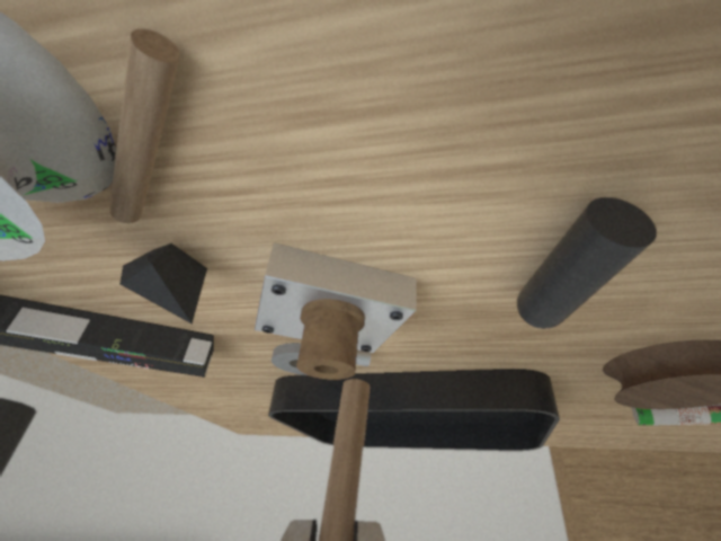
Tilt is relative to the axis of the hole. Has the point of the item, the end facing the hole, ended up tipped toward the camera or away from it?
Away from it
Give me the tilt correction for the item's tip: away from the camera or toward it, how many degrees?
Toward the camera, 10°
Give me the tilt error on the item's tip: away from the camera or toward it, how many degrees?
Away from the camera, 10°
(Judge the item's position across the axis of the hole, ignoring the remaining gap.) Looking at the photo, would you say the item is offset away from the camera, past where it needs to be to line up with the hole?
No
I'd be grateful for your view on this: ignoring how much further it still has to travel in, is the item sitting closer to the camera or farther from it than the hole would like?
closer
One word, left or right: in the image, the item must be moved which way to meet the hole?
left
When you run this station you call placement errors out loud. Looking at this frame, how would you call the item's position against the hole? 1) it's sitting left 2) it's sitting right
2
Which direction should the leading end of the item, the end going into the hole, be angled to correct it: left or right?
left
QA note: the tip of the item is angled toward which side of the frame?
Right
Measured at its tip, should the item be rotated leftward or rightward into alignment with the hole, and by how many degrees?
Leftward, 3°
